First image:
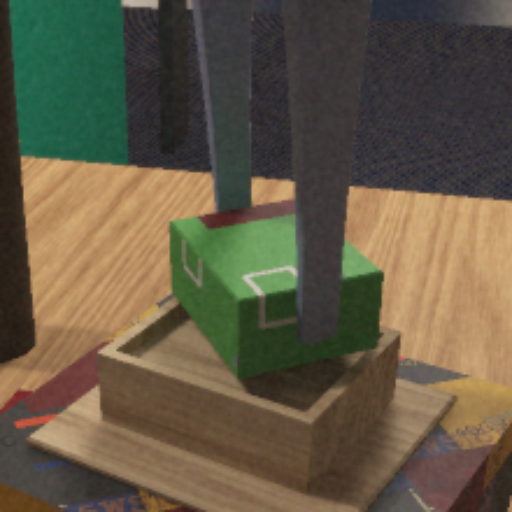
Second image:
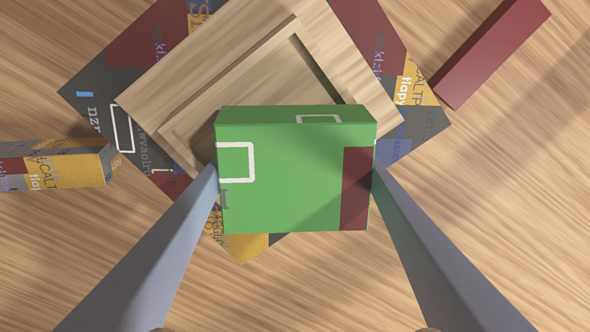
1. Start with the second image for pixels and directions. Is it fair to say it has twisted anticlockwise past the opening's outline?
No
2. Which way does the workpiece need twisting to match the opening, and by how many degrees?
Counterclockwise, 37°
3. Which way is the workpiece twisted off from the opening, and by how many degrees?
Clockwise, 37°
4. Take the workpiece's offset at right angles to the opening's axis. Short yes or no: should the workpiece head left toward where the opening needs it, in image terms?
Yes
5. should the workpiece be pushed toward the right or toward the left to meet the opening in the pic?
toward the left
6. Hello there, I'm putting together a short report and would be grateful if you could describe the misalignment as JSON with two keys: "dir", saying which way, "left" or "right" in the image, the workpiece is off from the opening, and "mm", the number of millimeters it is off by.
{"dir": "right", "mm": 8.2}
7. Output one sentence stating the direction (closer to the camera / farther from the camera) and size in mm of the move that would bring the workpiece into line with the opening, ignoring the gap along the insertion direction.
Move it 10.6 mm closer to the camera.
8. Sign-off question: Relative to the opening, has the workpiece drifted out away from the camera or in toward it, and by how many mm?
Out away from the camera, 10.6 mm
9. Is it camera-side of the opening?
No.
